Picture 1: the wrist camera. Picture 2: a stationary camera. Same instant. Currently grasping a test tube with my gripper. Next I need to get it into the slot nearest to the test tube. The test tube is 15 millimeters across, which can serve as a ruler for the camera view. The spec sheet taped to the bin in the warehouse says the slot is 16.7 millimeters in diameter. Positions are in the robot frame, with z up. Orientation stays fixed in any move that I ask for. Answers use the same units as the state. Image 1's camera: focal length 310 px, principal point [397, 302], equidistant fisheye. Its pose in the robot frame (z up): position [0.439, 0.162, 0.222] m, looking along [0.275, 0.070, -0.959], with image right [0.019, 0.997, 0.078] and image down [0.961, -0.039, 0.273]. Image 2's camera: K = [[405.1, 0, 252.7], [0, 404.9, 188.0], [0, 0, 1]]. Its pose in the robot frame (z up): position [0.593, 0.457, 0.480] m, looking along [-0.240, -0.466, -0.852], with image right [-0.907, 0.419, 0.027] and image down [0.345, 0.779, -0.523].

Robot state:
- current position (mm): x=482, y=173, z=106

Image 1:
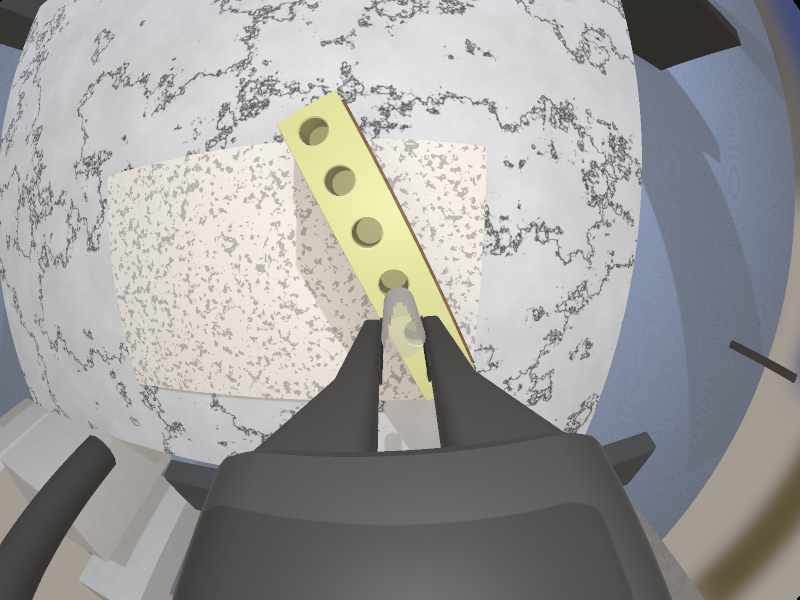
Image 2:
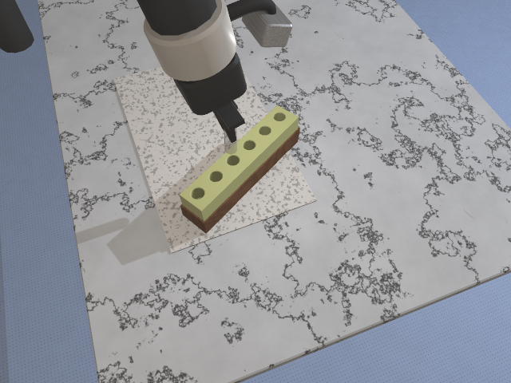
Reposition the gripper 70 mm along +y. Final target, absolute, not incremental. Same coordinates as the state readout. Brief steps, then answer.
Now at x=482, y=173, z=106
Move by x=0, y=70, z=0
x: 482 + 0 = 482
y: 173 + 70 = 243
z: 106 + 0 = 106
Final answer: x=482, y=243, z=106
